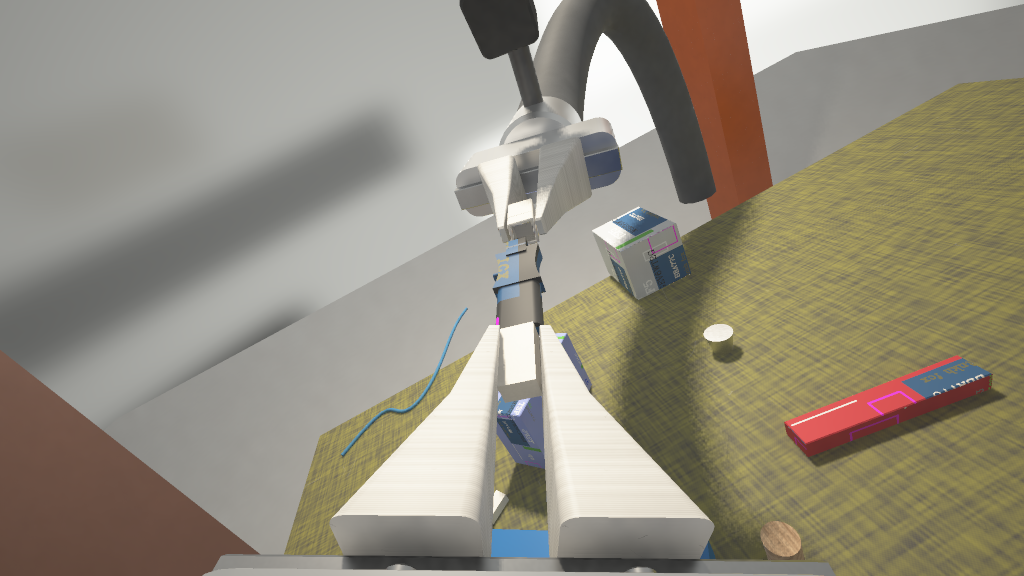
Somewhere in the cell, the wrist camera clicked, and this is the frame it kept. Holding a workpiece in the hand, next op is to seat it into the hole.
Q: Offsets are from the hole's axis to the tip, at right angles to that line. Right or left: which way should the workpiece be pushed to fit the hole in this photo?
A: It should be pushed to the right.
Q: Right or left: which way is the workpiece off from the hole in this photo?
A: It's off to the left.
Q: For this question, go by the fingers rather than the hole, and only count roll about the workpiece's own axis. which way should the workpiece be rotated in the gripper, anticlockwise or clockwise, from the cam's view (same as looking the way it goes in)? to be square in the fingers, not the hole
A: clockwise
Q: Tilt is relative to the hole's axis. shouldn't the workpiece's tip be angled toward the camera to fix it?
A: no
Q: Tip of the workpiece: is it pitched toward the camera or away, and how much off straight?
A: Toward, 5.0°
